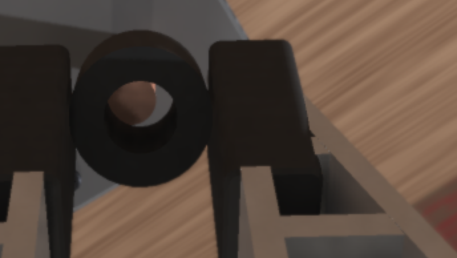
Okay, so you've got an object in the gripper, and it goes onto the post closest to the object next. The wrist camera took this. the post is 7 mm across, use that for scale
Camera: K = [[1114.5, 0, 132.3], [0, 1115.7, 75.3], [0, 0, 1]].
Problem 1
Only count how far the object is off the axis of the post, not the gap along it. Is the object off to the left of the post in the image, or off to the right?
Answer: It's off to the right.
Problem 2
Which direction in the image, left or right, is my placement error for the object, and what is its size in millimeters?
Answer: Right, 1.3 mm
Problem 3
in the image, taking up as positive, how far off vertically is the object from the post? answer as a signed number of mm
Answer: +1.5 mm
